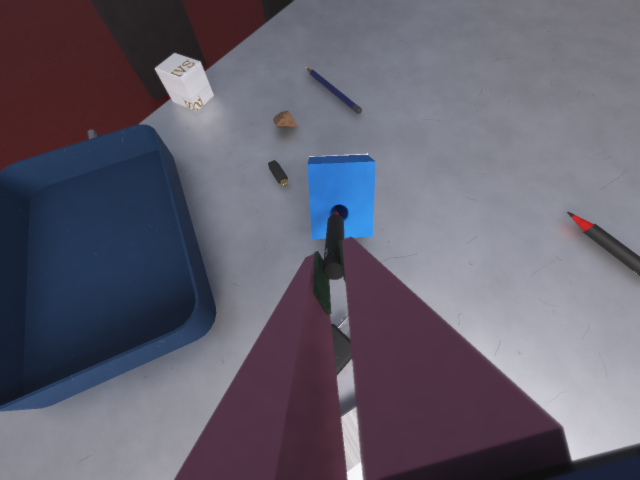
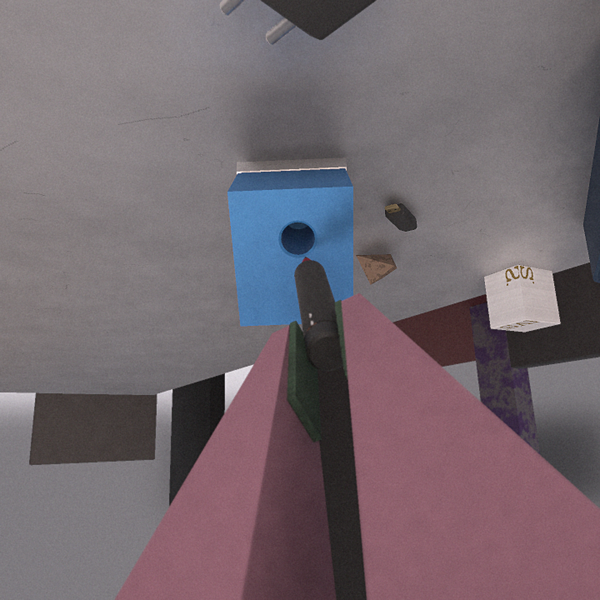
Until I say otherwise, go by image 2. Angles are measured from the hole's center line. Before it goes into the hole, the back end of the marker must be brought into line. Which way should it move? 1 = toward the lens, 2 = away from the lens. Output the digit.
2

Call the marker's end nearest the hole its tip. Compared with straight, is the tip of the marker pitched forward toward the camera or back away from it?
The tip is pitched back away from the camera.

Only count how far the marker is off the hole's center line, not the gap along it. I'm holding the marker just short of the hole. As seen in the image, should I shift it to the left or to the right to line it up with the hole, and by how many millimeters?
To the left, 3.5 mm

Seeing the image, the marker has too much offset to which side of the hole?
The right

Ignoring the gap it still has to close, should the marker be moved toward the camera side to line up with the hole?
Yes

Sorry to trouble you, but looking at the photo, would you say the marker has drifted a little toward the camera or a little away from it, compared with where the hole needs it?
away

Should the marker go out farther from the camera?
No

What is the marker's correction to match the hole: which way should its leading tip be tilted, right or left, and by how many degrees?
Right, 3 degrees

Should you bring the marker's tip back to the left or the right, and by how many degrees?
The right, 3°
